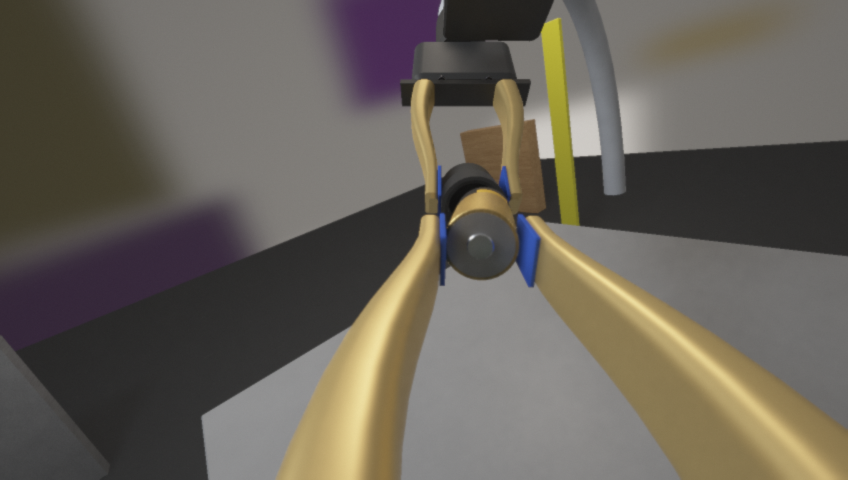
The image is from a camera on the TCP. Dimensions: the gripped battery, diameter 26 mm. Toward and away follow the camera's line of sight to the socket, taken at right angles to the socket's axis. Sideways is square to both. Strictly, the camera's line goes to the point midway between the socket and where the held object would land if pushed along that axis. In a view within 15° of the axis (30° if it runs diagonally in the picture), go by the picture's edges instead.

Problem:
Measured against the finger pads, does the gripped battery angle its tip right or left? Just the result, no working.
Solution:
right
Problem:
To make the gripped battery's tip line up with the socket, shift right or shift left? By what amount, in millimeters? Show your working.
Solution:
Tip at (483, 214), socket at (474, 209)
Gap along the axis ≈ 13.1 mm
Pushed straight in, it lands at (480, 206)
Its miss has a component of 6.6 px right
Scale that way ≈ 1.95 px/mm
Offset = 6.6 / 1.95 = 3.4 mm
So: 3.4 mm left
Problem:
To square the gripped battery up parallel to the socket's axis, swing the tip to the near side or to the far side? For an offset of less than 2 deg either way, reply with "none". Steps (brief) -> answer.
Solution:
Tip at (483, 214)
50 mm back along its center line: (480, 246)
If it were straight, that would be at (502, 257)
The difference has a component of 17.6 px to the near side
At about 2.65 px/mm, that's 17.6 / 2.65 = 6.6 mm
Its back end leans asin(6.6 / 50) = 8° that way, so its tip points to the far side
So: near side
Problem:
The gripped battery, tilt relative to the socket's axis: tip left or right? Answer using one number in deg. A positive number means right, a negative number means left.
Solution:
6
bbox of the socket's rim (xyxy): [448, 184, 499, 232]
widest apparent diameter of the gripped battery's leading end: 55 px
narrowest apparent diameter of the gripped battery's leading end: 52 px
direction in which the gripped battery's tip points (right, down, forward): [0.19, -0.29, 0.94]
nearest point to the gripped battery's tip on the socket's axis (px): (476, 216)
